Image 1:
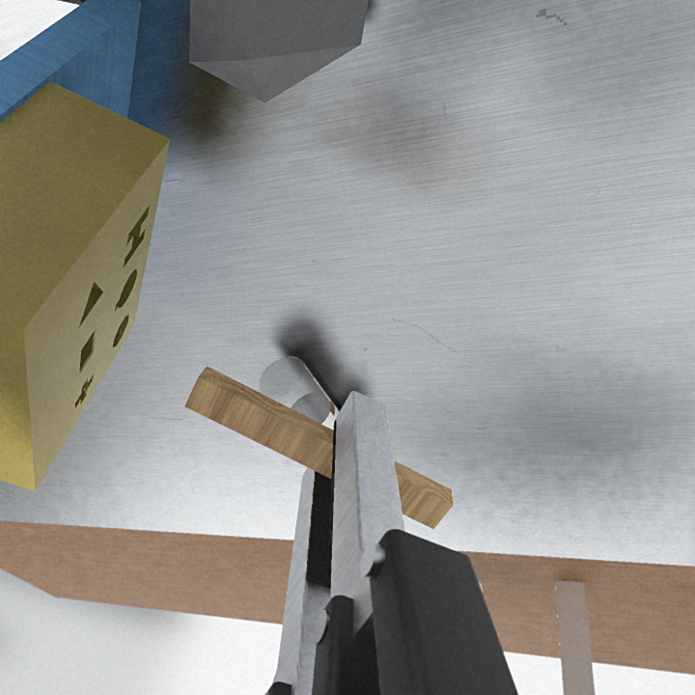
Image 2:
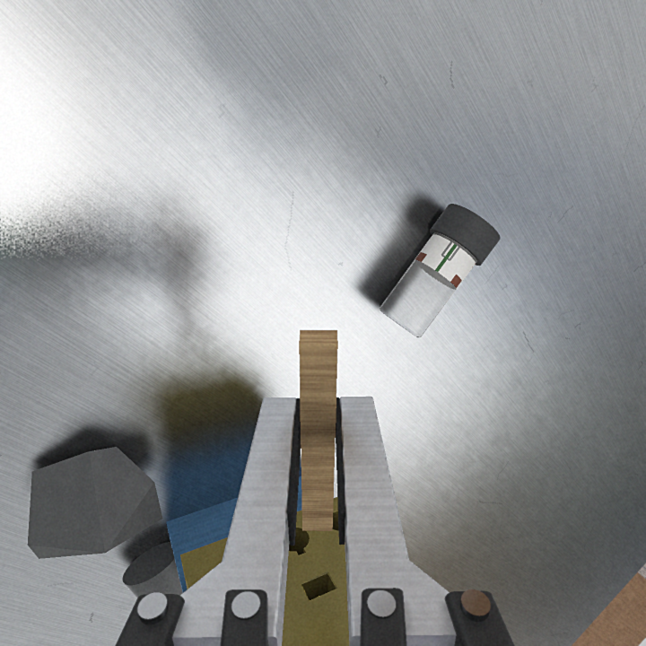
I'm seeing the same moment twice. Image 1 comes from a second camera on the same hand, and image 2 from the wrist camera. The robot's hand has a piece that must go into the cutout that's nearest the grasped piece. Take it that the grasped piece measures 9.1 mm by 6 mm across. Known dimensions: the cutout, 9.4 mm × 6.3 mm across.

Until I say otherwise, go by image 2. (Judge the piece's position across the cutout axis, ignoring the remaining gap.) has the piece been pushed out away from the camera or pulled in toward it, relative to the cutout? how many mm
pushed out away from the camera, 3.0 mm

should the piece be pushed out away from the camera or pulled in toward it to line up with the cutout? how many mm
pulled in toward the camera, 3.0 mm

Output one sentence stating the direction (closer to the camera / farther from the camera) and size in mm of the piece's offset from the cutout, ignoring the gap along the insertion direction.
The piece is 3.0 mm farther from the camera.

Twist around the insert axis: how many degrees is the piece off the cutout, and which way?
25°, clockwise

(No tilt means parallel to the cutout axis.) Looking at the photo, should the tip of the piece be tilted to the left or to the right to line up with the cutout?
To the right.

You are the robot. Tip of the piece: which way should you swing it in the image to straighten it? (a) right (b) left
a

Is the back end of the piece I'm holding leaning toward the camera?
Yes.

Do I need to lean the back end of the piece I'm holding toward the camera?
No.

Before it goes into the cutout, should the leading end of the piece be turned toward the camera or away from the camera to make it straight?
toward
